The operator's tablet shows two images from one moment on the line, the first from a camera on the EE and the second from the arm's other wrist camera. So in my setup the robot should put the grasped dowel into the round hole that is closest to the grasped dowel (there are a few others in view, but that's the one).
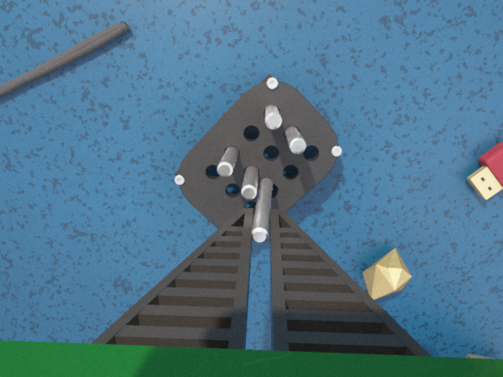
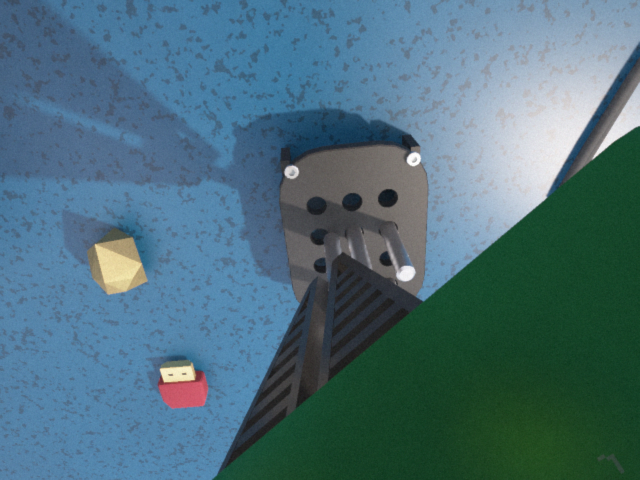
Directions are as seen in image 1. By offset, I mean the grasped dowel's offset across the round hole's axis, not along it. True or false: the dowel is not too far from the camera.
True

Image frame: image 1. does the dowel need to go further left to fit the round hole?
no

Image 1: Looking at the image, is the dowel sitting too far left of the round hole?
Yes

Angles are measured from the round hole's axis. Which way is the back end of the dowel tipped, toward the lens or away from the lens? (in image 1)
Away from the lens

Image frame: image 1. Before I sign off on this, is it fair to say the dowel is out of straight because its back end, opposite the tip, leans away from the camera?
Yes

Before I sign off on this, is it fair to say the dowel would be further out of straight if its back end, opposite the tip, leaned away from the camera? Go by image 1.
Yes

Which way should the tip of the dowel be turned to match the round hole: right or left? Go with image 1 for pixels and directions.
Left
